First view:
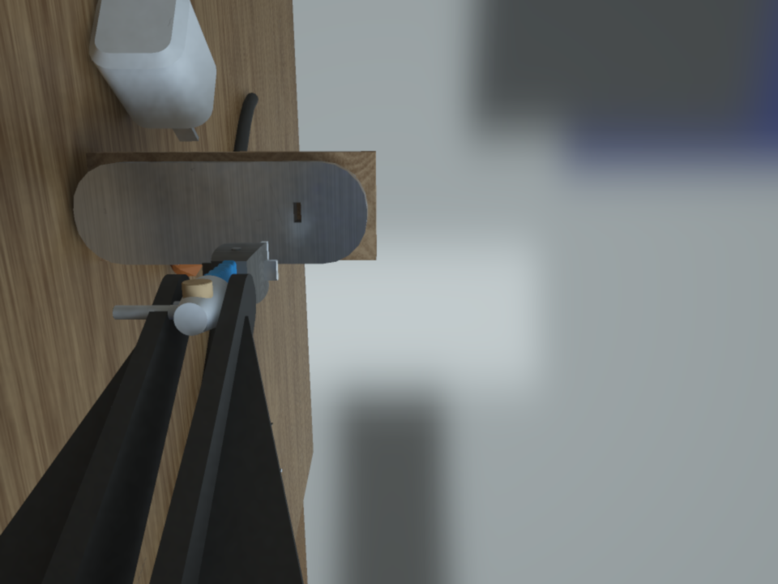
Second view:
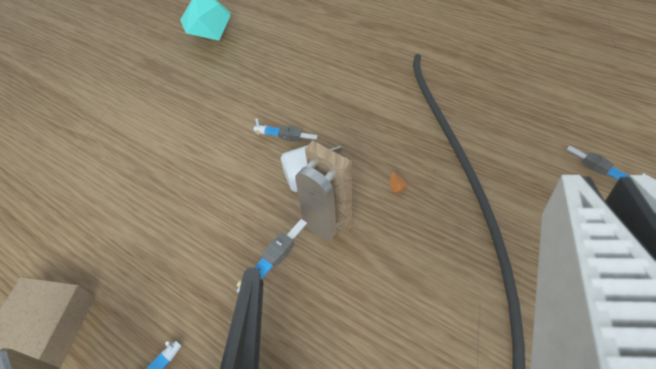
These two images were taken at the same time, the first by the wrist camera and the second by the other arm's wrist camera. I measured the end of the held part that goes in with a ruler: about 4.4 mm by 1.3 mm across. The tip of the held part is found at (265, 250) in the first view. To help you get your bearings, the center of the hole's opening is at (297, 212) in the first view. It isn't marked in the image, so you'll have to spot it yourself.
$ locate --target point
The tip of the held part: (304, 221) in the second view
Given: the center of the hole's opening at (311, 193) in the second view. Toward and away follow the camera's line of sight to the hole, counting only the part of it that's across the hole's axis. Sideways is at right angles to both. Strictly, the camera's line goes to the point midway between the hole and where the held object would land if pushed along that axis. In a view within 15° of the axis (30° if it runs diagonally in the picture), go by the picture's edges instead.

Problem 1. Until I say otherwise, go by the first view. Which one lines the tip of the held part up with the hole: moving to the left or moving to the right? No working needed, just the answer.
Right
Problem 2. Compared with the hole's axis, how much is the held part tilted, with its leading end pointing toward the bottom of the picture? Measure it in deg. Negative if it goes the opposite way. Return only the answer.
1
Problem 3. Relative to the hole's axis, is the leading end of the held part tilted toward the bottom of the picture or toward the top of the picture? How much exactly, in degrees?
Down, 1°
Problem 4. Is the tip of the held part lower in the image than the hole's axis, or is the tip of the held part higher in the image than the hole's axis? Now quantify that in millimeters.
Lower, 6.5 mm
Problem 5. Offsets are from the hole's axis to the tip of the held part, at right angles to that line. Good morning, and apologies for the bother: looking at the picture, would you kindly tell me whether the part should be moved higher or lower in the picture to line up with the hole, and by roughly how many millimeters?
Higher, by 6.5 mm
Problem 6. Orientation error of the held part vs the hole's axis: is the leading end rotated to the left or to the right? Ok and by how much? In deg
0°
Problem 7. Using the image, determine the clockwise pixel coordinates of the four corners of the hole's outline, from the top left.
(293, 202), (300, 202), (301, 222), (293, 222)
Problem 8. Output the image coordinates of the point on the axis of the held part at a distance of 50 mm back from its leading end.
(201, 309)
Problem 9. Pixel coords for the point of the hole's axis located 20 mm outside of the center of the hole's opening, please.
(284, 224)
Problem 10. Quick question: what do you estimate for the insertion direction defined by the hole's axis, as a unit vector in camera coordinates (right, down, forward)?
[-0.01, -0.25, 0.97]
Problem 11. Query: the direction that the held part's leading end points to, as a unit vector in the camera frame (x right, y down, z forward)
[-0.01, -0.23, 0.97]
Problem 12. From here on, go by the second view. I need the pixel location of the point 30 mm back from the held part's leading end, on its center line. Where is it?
(270, 258)
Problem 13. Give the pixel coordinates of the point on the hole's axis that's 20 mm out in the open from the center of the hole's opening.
(290, 216)
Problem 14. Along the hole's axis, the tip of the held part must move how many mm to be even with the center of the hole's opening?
16.3 mm
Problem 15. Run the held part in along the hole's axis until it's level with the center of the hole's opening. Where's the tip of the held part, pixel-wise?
(320, 202)
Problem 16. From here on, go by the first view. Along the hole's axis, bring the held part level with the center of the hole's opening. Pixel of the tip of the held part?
(277, 238)
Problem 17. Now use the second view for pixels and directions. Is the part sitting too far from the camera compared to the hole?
Yes
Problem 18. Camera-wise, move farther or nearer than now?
Nearer
